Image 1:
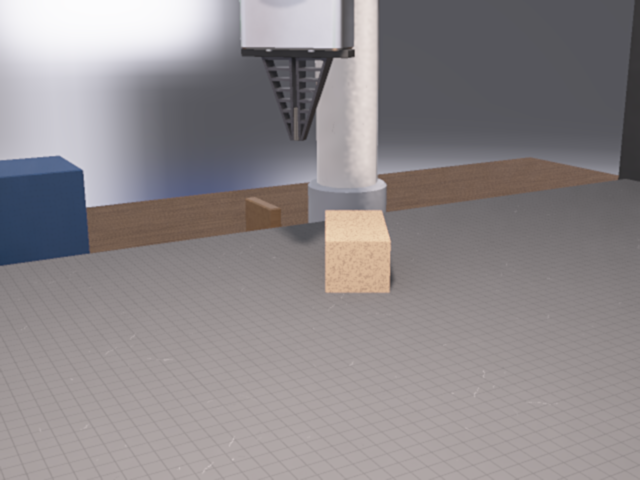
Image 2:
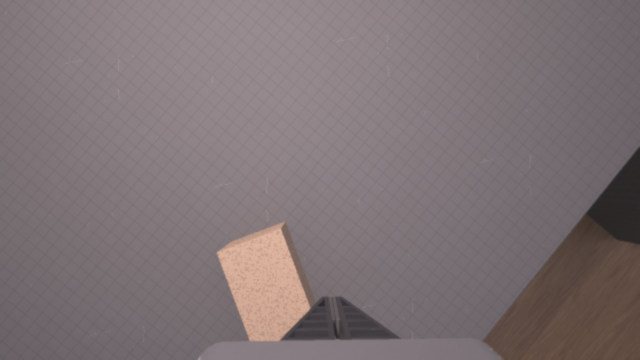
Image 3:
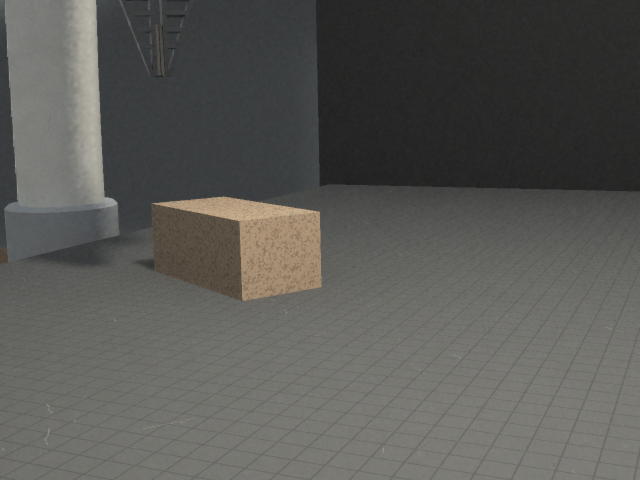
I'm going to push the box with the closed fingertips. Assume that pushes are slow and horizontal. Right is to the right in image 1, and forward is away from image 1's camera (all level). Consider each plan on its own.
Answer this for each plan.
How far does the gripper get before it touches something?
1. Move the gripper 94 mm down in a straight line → All the way
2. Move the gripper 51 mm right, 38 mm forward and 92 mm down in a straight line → About 88 mm
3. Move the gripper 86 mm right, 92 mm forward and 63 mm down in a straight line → All the way
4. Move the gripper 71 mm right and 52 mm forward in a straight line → All the way
